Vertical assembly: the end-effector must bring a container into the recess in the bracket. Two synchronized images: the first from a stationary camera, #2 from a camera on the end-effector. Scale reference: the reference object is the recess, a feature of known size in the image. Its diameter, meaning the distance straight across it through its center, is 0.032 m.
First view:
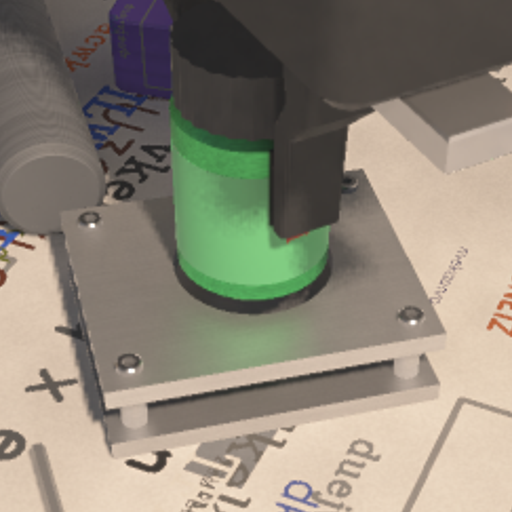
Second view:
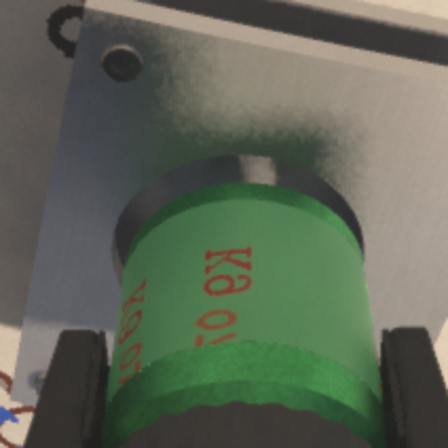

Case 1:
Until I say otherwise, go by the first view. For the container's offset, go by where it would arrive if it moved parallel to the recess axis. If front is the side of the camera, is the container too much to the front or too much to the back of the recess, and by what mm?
Too much to the front, 1 mm.
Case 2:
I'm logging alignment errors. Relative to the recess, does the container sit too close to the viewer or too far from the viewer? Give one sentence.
It sits too close to the viewer.
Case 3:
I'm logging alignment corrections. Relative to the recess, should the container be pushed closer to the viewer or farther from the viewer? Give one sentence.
It should be pushed farther from the viewer.
